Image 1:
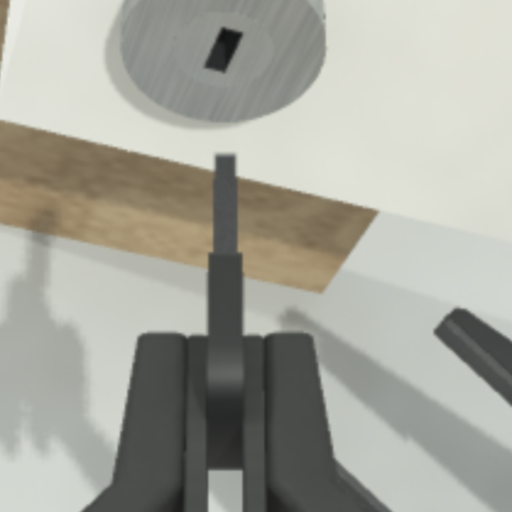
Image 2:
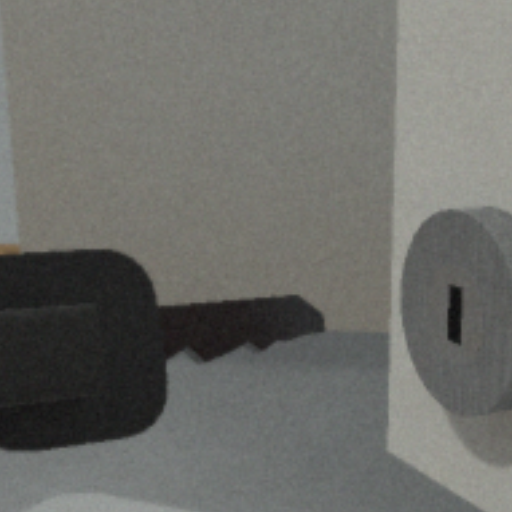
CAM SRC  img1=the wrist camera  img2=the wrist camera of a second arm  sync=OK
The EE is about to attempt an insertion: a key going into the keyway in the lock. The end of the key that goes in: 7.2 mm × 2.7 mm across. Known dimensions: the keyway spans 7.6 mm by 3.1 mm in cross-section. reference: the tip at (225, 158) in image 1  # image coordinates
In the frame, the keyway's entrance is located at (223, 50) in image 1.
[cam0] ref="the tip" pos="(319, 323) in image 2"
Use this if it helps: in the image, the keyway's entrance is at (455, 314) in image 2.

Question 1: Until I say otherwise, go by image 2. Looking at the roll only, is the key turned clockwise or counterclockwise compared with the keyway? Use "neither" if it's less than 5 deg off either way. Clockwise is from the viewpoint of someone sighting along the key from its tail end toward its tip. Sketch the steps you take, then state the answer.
Across its tip, its midline runs from (317, 314) to (320, 332)
Matched to the keyway, that would run from (319, 314) to (318, 332)
So it's rolled about 19° counterclockwise
So: Counterclockwise
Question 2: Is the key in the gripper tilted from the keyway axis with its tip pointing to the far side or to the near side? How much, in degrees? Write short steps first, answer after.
If it were straight, the key would be seen about 63° from end-on
It's seen about 63° from end-on
Its tail end leans 63 - 63 = 0°
So: 0 deg
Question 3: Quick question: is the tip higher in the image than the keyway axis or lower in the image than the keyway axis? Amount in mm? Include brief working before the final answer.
Tip at (319, 323), keyway at (455, 314)
Gap along the axis ≈ 19.9 mm
Pushed straight in, it lands at (455, 306)
Its miss has a component of 8.1 px toward the top of the picture
Scale that way ≈ 7.7 px/mm
Offset = 8.1 / 7.7 = 1.1 mm
So: Higher, 1.1 mm
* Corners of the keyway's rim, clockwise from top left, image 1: (221, 26), (244, 32), (225, 73), (203, 67)
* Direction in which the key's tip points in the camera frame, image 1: [0.00, -0.83, 0.56]
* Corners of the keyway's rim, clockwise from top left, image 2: (449, 283), (463, 288), (460, 345), (447, 339)
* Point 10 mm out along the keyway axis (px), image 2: (389, 323)
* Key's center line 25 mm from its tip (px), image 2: (112, 344)
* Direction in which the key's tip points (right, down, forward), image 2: [0.82, -0.13, 0.56]
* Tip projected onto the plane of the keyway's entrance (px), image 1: (226, 44)
